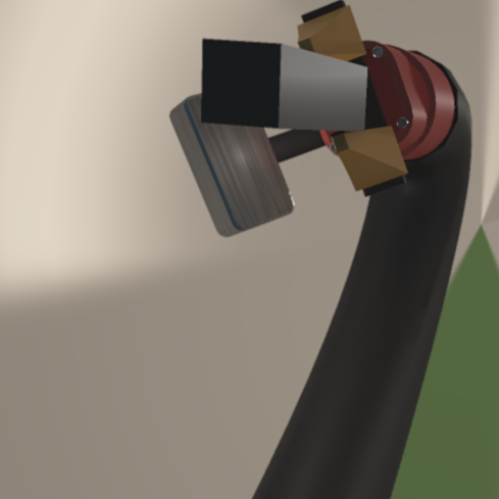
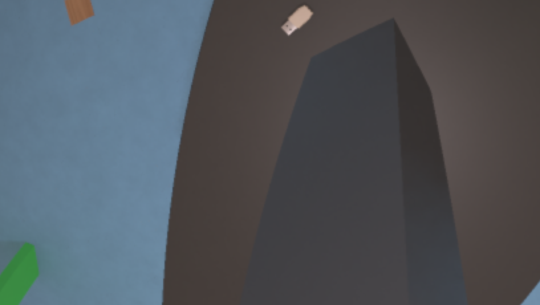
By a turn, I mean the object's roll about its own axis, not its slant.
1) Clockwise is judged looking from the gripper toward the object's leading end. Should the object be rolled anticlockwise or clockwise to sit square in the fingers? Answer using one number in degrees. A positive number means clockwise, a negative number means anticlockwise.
+23
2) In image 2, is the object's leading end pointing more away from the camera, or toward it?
away
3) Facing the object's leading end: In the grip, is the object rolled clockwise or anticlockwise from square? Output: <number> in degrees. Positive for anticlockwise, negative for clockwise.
-23
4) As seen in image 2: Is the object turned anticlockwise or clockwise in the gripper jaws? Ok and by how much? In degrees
anticlockwise, 23 deg
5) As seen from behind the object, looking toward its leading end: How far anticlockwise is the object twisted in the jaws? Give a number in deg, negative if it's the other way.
+23
